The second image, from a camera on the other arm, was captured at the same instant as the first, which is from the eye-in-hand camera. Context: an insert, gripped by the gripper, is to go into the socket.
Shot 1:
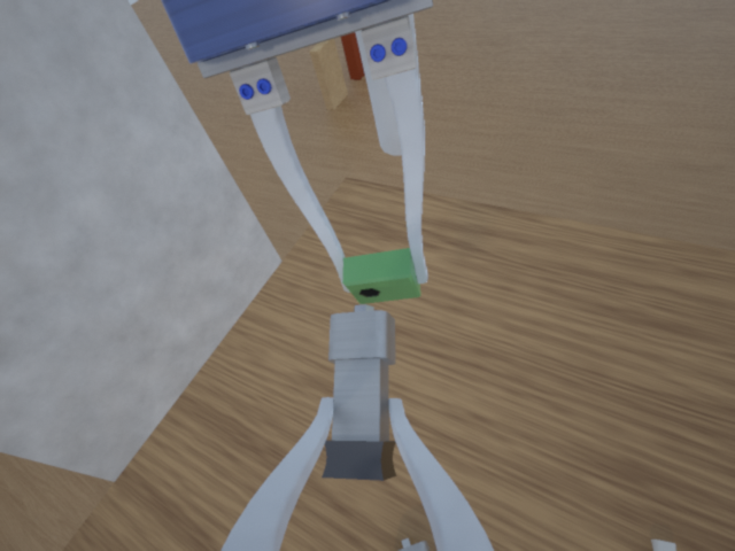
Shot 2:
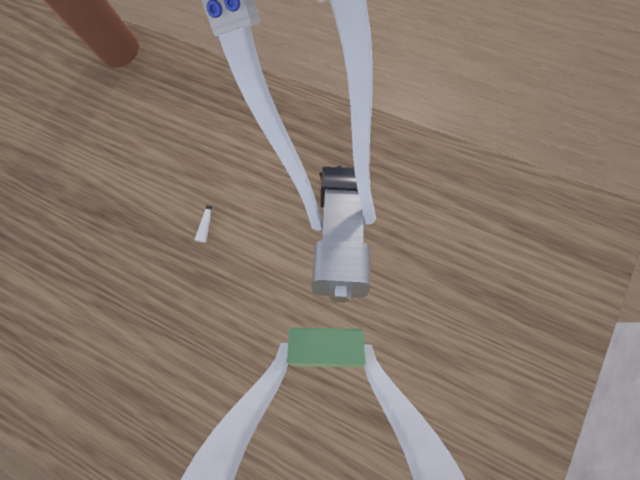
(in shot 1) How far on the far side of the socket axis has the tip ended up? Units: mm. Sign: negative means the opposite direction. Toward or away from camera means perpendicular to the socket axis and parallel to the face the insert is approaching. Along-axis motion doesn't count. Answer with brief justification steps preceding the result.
Shot 1: tip at x=363, y=307, socket at x=369, y=292
Shot 2: tip at x=340, y=299, socket at x=340, y=331
Let g be the gap along the axis, d the offset away from shot 1's camera, and s the offset to the right in shot 1
s ≈ -3.1 mm
In shot 1 it looks 7.1 mm out along the axis: 0.9 g + 0.43 d = 7.1
In shot 2 it looks 15.1 mm out along the axis: 0.99 g - 0.14 d - 0.04 s = 15.1
Solving: g = 13.5 mm, d = -11.7 mm
Answer: -11.7
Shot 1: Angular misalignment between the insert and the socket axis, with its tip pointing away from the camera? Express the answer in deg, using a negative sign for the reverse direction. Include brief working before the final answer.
If it were straight, the insert would be seen about 67° from end-on
It's seen about 72° from end-on
Its tail end leans 72 - 67 = 5° farther from the camera, so its tip points closer to the camera
Answer: -5
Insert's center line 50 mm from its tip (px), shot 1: x=361, y=416
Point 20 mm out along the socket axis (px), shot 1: x=369, y=328
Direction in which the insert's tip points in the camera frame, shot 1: [0.01, -0.93, 0.36]
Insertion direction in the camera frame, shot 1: [0.00, -0.89, 0.45]
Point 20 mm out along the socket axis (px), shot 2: x=340, y=293
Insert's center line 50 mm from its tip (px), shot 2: x=343, y=213
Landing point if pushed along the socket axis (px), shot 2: x=340, y=327
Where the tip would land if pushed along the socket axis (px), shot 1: x=363, y=282
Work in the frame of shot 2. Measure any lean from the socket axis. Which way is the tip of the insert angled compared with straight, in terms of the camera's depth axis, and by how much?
Toward the camera, 5°
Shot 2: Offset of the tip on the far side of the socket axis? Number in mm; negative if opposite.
-12.4
